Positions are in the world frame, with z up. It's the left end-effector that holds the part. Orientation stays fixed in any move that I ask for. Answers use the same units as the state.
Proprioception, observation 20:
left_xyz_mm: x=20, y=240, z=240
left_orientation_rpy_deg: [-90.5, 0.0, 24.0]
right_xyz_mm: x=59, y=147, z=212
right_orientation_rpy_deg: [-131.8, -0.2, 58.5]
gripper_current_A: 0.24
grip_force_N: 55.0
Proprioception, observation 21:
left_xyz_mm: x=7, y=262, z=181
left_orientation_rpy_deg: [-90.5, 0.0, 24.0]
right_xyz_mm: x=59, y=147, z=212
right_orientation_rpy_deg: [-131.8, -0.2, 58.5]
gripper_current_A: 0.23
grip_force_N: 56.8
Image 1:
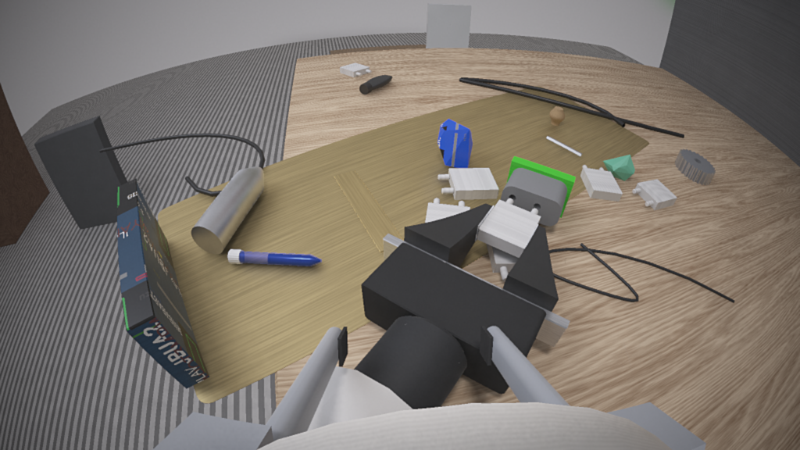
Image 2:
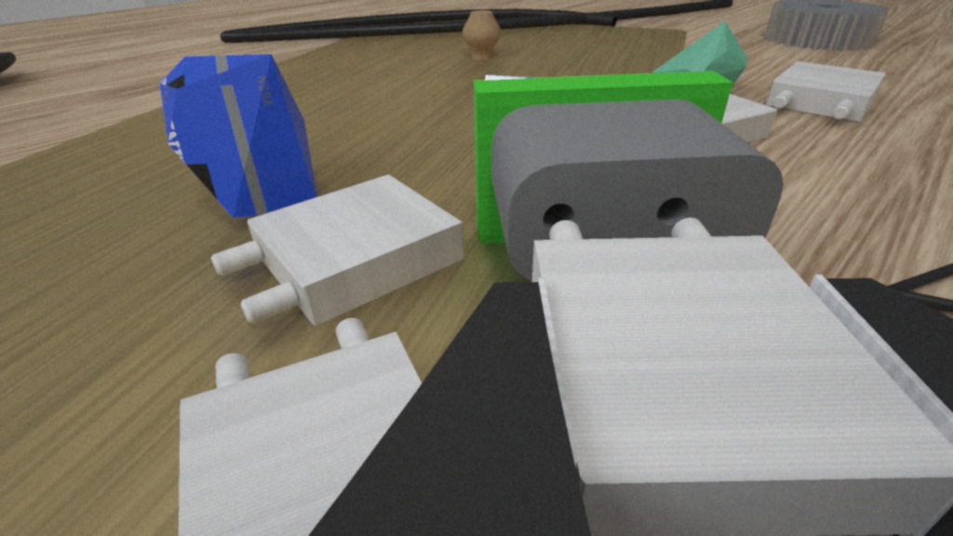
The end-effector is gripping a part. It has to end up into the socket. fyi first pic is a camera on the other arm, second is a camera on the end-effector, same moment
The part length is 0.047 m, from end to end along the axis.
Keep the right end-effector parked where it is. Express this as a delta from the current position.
x=0, y=0, z=0
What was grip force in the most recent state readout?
56.8 N
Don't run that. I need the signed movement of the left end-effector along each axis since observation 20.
x=-13, y=22, z=-59
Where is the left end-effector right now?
x=7, y=262, z=181
